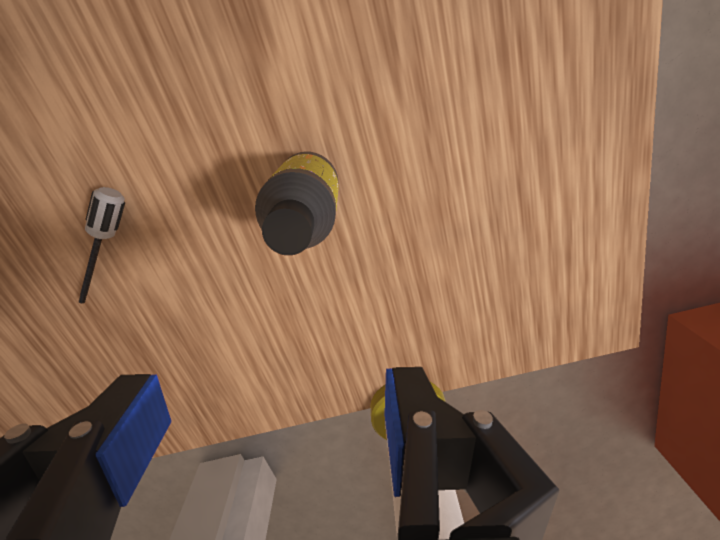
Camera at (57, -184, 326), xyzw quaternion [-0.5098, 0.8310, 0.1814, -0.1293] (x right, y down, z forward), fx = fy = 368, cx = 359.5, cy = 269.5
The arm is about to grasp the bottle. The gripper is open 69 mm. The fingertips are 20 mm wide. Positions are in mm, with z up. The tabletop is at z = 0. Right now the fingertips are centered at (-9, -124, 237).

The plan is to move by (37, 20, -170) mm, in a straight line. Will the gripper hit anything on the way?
Yes.
